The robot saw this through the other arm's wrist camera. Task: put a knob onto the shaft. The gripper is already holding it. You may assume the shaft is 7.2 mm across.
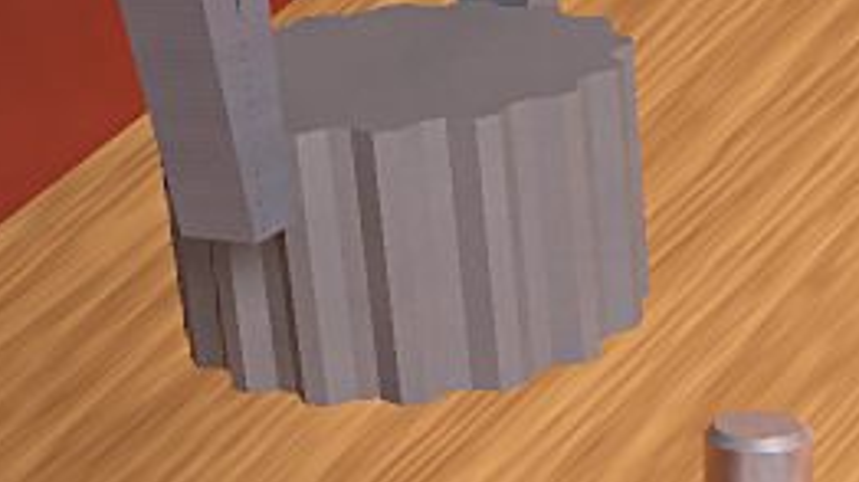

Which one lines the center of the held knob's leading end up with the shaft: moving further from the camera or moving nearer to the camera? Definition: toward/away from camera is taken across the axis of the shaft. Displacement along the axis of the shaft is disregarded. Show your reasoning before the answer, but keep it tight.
Leading end at (417, 310), shaft at (758, 424)
Gap along the axis ≈ 5.0 mm
Pushed straight on, it lands at (419, 378)
Its miss has a component of 49.9 px further from the camera
Scale that way ≈ 4.52 px/mm
Offset = 49.9 / 4.52 = 11.0 mm
Final answer: Nearer

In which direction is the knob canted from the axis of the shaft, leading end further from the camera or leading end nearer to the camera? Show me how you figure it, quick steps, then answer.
If it were straight, the knob would be seen about 75° from end-on
It's seen about 69° from end-on
Its tail end leans 75 - 69 = 6° nearer to the camera, so its leading end points further from the camera
Final answer: Further

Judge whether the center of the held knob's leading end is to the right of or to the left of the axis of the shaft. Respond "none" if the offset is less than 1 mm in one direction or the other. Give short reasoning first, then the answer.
Leading end at (417, 310), shaft at (758, 424)
Gap along the axis ≈ 5.0 mm
Pushed straight on, it lands at (419, 378)
Its miss has a component of 337.4 px to the left
Scale that way ≈ 14.81 px/mm
Offset = 337.4 / 14.81 = 22.8 mm
Final answer: Left

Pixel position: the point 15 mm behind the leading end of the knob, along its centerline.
(395, 105)

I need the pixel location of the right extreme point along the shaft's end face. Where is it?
(803, 423)

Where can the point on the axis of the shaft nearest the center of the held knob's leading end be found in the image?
(758, 350)
